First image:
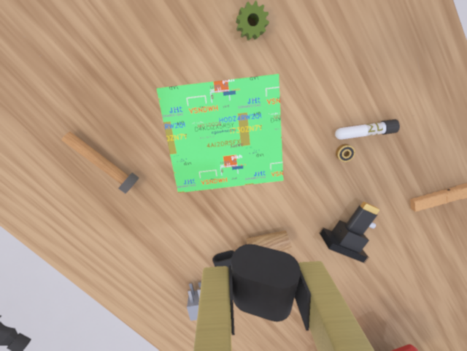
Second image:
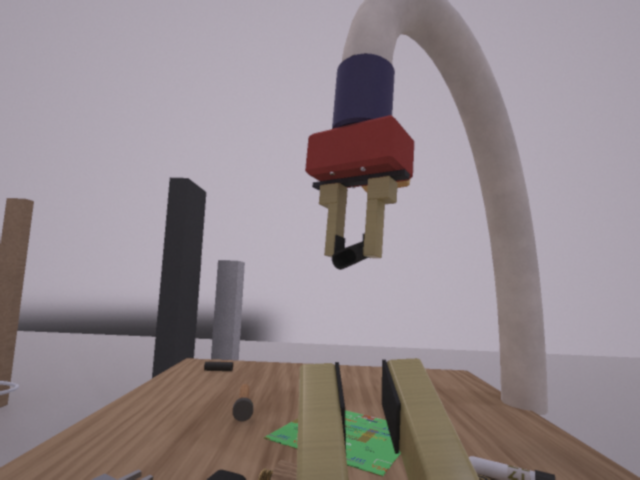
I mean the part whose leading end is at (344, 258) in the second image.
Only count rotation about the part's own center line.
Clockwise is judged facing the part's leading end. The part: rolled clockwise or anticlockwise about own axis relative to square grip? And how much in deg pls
21° anticlockwise

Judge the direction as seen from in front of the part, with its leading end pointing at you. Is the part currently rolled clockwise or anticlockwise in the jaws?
anticlockwise

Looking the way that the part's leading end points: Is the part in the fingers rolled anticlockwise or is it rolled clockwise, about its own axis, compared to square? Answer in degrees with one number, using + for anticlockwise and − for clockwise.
-21
